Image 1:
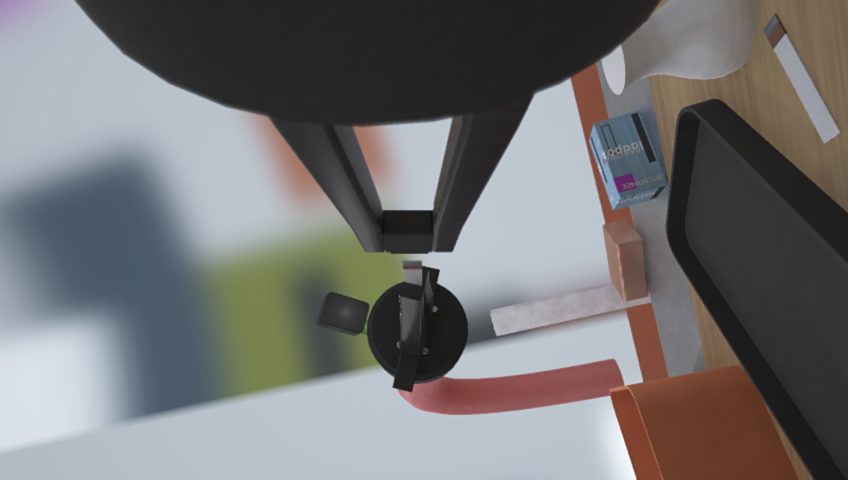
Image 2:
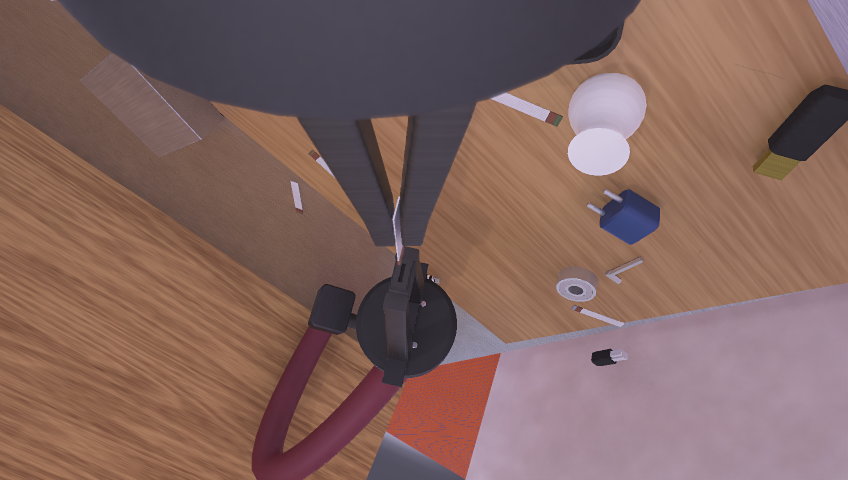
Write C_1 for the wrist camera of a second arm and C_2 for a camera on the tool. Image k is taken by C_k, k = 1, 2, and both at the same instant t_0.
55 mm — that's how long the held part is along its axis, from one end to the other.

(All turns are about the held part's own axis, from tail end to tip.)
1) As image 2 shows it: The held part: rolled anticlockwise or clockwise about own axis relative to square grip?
Clockwise
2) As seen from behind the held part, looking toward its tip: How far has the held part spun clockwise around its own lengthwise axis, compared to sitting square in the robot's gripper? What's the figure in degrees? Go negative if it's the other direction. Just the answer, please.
13
